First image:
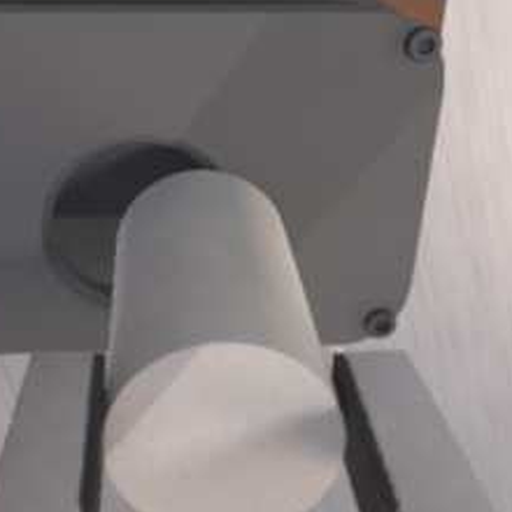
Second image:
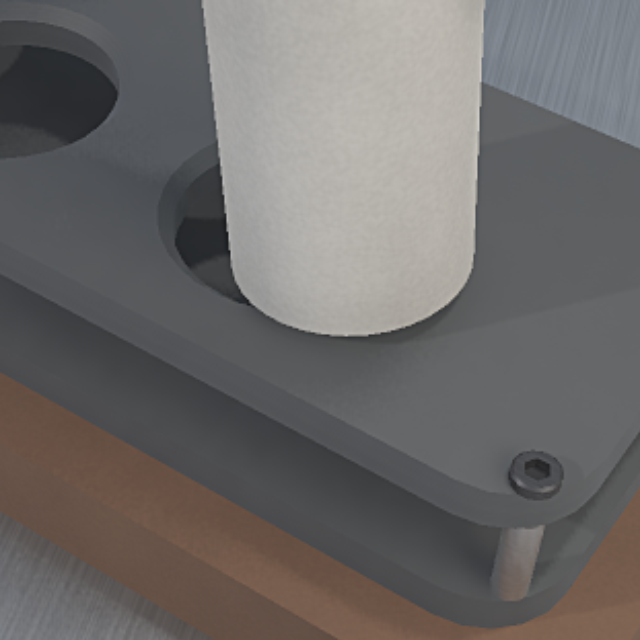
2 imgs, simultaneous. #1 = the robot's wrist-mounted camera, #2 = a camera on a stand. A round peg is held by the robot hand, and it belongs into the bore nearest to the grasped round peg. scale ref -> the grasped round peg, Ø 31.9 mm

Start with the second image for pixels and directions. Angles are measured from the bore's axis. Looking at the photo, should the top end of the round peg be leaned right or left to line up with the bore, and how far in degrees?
Right, 5°
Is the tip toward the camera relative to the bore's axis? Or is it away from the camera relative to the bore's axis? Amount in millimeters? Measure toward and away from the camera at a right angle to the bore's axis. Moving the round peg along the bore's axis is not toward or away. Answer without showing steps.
9.1 mm toward
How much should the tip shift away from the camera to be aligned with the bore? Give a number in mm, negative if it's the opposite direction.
9.1
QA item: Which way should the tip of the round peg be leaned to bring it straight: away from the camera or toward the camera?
The tip should be leaned 3° away from the camera.
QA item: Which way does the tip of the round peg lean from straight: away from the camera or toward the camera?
The tip leans 3° toward the camera.
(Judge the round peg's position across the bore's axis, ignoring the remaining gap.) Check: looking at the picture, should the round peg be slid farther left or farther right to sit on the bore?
Farther left
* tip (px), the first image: (200, 248)
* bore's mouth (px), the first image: (139, 228)
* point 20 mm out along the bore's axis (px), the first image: (150, 279)
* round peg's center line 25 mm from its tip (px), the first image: (208, 315)
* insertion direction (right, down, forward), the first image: [-0.07, -0.41, 0.91]
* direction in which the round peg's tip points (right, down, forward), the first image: [0.03, -0.41, 0.91]
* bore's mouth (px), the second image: (294, 214)
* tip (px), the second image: (352, 253)
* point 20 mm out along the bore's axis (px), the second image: (298, 94)
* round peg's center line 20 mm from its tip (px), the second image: (347, 126)
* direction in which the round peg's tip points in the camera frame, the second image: [0.05, 0.67, 0.74]
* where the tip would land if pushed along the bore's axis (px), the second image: (351, 263)
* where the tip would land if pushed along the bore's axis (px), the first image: (199, 244)
